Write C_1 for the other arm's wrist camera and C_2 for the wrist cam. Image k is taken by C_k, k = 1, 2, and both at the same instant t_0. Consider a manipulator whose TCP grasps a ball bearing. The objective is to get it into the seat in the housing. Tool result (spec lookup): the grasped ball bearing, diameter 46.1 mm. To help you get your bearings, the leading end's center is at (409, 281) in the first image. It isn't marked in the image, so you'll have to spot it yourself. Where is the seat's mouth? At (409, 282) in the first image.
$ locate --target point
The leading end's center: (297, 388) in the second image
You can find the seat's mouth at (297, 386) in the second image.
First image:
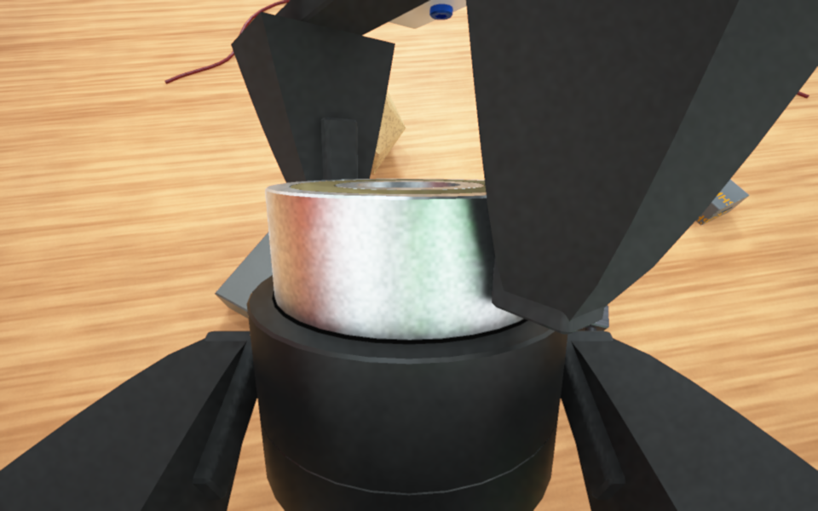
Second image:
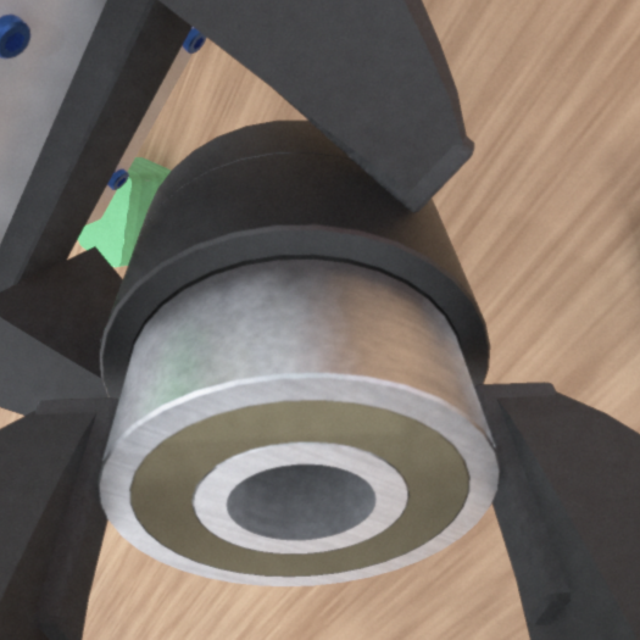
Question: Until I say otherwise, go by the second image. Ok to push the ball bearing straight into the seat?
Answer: Yes. It's lined up and straight, so guide it straight in.
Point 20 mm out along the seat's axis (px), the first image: (409, 169)
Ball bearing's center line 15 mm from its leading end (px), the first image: (409, 197)
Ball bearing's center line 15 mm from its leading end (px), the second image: (300, 487)
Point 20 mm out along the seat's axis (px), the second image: (301, 525)
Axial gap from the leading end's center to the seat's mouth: 0 mm
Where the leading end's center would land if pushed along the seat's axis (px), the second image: (296, 386)
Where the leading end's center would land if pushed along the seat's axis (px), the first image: (409, 282)
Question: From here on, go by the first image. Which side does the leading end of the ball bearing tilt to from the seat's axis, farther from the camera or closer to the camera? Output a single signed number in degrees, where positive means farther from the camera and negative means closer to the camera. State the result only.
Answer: -0.4
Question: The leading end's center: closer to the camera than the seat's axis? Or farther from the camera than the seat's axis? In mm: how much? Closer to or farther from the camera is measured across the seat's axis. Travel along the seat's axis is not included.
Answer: 0 mm
